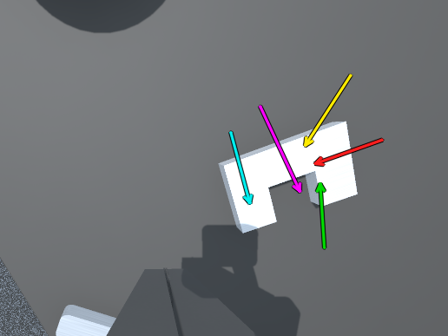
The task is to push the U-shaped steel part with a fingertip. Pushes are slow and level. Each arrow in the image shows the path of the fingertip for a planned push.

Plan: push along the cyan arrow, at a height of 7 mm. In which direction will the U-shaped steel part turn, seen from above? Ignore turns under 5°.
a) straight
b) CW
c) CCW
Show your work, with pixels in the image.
The push goes from (230, 132) to (249, 202).
In the image, it goes mostly down.
The center of mass is at (285, 174).
The push's line passes left of the center of mass.
Pushing down, left of the center of mass, turns it counterclockwise.
Answer: c
